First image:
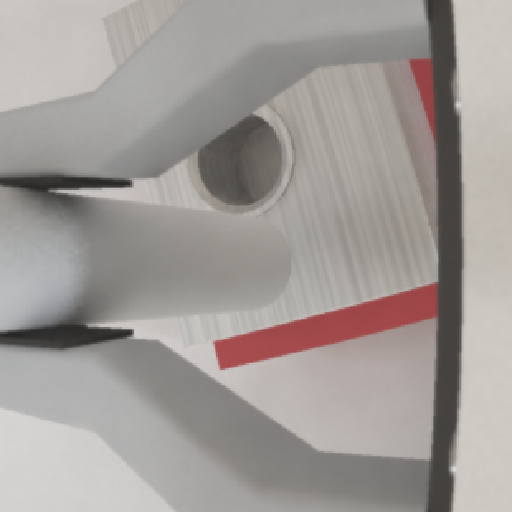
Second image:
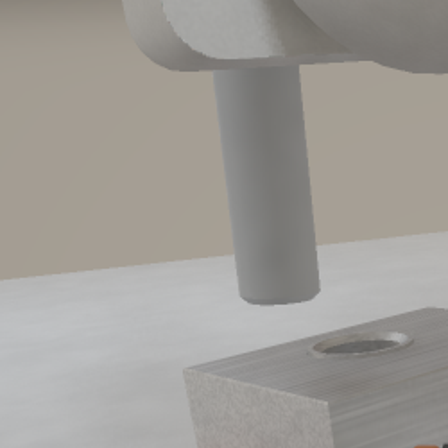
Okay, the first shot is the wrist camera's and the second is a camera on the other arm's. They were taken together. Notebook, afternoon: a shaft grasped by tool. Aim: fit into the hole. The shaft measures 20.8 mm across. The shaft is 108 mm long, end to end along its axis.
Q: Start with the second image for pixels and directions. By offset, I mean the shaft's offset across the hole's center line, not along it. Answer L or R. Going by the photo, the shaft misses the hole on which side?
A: L
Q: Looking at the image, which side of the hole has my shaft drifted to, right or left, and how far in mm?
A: Left, 20 mm
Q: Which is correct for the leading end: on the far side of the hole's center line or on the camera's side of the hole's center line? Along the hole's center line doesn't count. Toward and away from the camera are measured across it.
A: Camera's side
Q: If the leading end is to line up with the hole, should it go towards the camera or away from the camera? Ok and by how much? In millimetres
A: 19 mm away
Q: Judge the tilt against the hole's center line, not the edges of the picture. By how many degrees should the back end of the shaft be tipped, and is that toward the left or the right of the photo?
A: 3°, toward the left.
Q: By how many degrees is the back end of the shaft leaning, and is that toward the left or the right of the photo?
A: 3°, toward the right.
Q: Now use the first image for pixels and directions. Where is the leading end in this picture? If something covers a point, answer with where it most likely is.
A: (252, 263)
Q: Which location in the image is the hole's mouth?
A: (235, 158)
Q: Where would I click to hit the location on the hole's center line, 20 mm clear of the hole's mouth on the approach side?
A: (197, 153)
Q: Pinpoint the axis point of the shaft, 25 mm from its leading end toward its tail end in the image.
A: (199, 262)
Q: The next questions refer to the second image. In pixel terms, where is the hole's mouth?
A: (360, 342)
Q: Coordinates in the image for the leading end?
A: (280, 299)
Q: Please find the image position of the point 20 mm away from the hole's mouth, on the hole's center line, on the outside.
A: (351, 272)
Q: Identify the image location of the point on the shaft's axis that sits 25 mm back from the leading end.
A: (270, 200)
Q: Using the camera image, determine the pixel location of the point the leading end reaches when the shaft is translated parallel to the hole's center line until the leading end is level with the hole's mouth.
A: (291, 365)
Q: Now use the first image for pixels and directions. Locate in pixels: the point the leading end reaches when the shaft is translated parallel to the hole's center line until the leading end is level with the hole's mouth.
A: (282, 260)
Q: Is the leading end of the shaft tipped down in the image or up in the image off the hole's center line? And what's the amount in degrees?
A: 3° down
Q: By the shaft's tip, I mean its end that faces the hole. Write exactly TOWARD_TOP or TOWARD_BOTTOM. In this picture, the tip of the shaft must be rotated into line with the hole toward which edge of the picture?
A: TOWARD_TOP
